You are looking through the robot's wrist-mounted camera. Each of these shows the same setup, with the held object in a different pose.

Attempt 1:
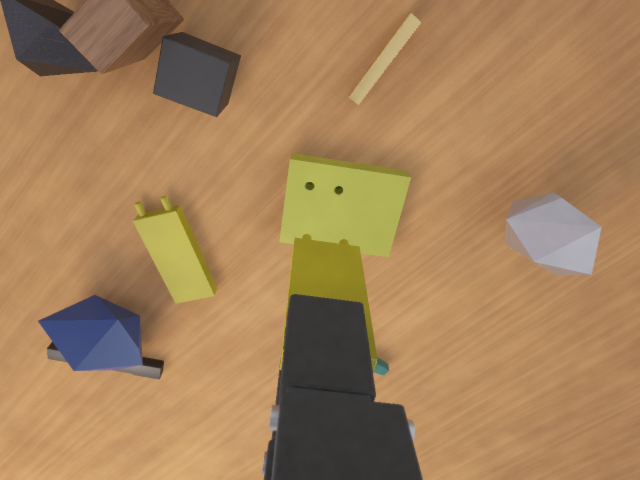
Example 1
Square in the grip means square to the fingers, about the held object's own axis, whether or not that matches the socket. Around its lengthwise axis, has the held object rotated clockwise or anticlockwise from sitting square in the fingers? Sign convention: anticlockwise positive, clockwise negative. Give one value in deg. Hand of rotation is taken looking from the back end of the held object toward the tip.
0.0

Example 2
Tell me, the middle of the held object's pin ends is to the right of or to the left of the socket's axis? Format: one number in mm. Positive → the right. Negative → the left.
-0.1

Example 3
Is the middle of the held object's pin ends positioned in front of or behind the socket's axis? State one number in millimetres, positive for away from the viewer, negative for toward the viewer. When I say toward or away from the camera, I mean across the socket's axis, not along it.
-0.1

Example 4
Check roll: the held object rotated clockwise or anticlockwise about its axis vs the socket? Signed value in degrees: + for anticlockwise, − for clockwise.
0.0

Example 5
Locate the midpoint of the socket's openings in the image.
[324, 188]

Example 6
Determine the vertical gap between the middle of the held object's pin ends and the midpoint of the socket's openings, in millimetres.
62.7 mm

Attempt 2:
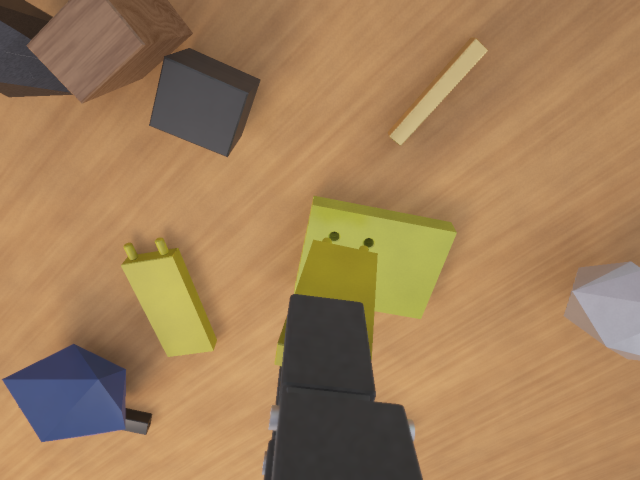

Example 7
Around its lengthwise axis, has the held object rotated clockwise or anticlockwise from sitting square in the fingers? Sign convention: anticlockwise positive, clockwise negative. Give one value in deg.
0.0

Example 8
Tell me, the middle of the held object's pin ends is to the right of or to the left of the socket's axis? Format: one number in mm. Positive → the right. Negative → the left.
-3.2

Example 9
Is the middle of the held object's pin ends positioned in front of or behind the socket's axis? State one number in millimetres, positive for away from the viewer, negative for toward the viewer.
-4.2

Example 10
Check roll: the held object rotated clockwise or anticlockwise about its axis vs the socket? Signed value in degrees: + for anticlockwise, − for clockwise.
2.3

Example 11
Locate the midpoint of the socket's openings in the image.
[351, 240]

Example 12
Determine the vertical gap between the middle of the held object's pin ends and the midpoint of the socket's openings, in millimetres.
11.8 mm

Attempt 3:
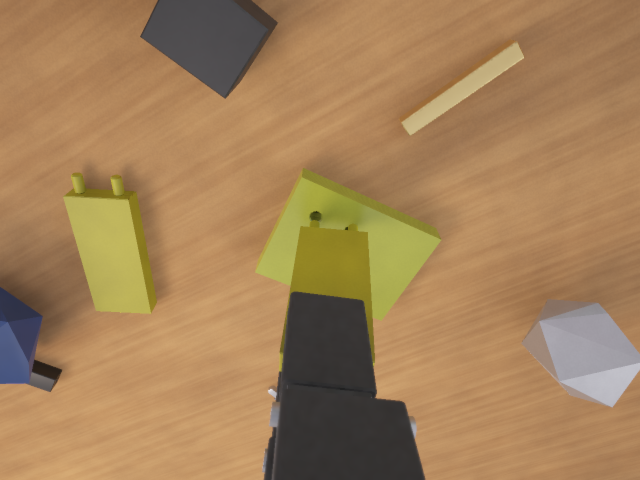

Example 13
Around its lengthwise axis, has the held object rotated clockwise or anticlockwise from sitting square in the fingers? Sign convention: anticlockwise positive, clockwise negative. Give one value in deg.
4.7

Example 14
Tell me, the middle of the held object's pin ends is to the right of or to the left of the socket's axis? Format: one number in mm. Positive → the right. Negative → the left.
0.3

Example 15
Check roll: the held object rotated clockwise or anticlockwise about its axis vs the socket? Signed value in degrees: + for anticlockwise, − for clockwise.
21.6

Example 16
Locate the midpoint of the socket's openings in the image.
[333, 224]

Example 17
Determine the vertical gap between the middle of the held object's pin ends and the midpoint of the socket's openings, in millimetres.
1.0 mm

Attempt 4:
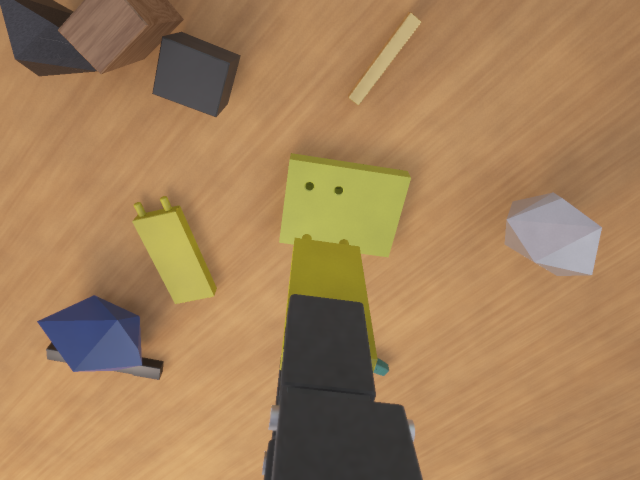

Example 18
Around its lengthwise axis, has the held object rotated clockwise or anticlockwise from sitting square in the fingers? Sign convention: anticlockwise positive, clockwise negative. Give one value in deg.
0.0

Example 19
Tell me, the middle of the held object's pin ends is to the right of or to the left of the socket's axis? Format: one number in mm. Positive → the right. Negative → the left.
0.0

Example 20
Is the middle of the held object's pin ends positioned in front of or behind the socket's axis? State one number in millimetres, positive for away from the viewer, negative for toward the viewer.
0.0

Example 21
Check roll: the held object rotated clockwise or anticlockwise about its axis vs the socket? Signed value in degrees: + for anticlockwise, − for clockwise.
0.0

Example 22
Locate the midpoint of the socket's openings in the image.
[324, 188]

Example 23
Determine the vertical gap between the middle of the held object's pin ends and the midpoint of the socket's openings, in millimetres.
62.1 mm

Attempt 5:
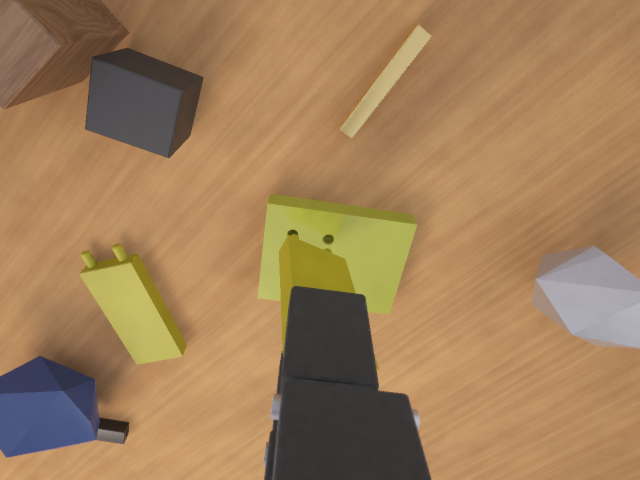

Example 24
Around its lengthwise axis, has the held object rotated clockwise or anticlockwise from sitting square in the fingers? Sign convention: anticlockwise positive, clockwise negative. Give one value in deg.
-19.7

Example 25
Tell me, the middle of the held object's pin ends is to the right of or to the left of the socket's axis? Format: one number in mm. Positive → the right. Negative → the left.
0.1

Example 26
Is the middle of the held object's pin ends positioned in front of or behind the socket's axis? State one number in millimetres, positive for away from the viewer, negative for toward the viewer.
0.0

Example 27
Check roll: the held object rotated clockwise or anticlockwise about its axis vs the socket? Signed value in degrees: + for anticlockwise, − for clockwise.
-19.6

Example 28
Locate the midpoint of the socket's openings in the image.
[310, 237]

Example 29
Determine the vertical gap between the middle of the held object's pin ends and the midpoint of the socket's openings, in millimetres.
7.4 mm

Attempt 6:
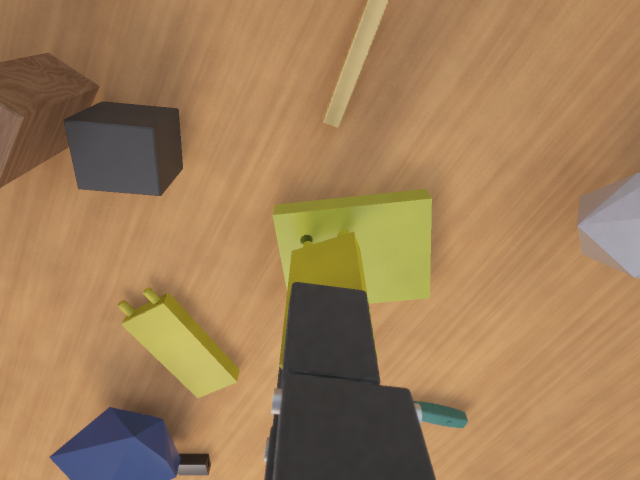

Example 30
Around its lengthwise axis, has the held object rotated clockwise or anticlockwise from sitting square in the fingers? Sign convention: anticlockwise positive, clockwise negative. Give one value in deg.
28.8

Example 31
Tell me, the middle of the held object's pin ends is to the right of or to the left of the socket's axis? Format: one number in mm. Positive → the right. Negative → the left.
0.1

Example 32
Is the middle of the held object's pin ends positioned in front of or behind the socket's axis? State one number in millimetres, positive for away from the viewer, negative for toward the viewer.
0.1

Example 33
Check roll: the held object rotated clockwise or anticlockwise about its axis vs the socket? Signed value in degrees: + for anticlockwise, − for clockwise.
13.3

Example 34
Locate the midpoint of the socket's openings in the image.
[325, 238]

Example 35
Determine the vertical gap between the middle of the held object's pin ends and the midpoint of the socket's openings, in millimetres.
0.7 mm

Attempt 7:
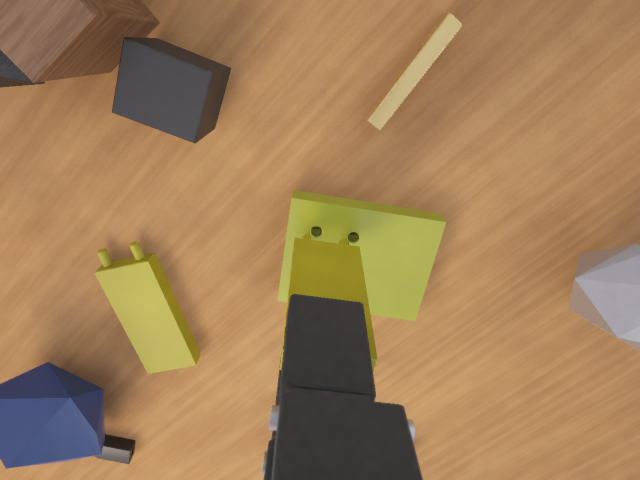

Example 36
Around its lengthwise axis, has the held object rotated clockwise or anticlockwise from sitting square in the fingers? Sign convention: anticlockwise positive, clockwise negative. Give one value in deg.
0.0

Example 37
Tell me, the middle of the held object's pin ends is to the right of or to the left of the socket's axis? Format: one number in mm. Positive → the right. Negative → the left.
-4.6

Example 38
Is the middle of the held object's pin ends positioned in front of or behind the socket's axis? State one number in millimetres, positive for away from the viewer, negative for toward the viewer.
2.2

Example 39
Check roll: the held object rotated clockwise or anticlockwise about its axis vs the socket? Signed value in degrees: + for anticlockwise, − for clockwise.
0.0

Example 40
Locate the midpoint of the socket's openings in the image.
[335, 234]

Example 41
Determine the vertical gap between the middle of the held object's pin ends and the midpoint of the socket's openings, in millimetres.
1.2 mm

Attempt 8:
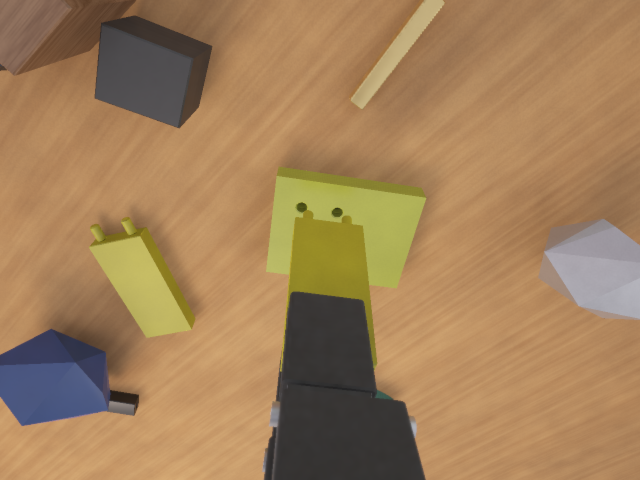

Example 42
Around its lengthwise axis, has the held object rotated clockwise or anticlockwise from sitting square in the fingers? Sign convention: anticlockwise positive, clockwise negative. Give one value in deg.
0.1

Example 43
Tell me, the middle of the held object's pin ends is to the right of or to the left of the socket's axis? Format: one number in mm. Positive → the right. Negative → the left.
3.7

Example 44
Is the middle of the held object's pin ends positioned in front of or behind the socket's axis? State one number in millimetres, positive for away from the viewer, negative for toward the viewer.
-5.3

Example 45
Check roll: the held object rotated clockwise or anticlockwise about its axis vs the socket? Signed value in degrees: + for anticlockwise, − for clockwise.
0.0

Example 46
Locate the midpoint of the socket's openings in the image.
[319, 210]

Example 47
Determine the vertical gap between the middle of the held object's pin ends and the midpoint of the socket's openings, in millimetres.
15.1 mm
